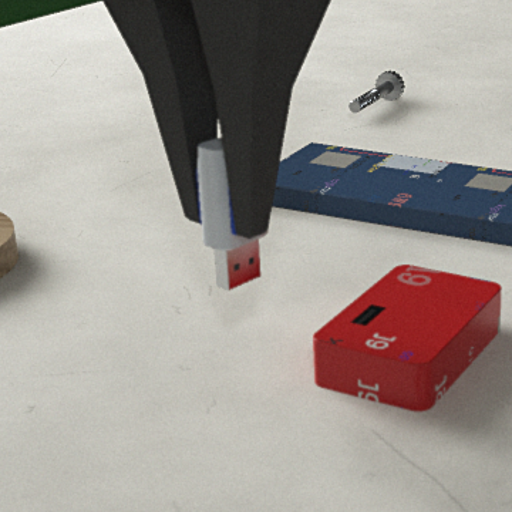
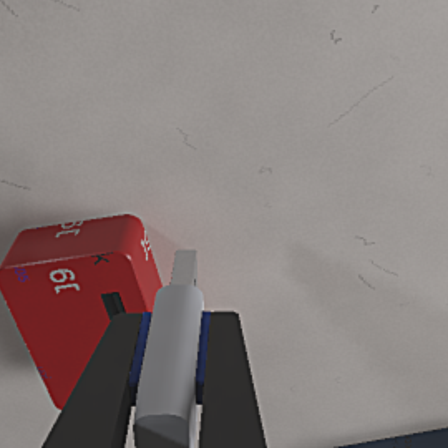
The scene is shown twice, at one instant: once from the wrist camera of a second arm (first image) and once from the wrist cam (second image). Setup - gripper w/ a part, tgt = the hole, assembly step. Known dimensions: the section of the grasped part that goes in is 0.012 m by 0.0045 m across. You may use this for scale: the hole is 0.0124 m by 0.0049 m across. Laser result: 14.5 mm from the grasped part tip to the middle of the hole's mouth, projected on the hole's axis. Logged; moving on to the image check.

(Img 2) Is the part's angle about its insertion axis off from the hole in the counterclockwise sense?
No.
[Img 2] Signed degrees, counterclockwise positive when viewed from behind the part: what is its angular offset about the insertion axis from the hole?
-10.8
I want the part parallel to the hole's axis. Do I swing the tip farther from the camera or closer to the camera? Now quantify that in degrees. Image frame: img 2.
farther, 1.5°
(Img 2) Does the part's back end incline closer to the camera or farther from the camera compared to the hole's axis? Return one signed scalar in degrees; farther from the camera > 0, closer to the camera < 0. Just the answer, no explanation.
1.5
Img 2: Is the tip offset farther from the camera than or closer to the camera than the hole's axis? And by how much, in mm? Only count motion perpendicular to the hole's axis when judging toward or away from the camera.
closer, 31.4 mm
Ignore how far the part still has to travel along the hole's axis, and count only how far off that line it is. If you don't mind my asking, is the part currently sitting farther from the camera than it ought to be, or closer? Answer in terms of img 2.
closer
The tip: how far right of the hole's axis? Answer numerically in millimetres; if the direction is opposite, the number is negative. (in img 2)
14.3
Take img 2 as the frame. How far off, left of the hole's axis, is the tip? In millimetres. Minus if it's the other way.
-14.3
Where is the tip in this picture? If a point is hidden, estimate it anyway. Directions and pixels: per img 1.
[239, 282]
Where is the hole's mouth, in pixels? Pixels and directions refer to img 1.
[368, 315]
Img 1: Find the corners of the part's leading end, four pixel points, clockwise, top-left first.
[216, 287], [249, 272], [261, 276], [228, 291]
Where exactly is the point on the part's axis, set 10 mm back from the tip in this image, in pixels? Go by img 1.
[236, 246]
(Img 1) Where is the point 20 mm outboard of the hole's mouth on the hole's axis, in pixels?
[367, 248]
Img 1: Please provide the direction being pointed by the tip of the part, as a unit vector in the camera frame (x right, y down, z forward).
[-0.02, 0.92, 0.40]
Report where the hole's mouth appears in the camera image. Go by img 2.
[115, 310]
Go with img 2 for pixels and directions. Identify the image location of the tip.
[187, 269]
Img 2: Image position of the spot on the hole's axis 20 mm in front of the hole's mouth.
[95, 380]
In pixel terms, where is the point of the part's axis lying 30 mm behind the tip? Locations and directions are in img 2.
[169, 400]
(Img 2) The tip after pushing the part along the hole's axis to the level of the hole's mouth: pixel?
[194, 226]
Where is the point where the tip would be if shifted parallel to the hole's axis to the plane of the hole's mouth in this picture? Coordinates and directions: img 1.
[242, 330]
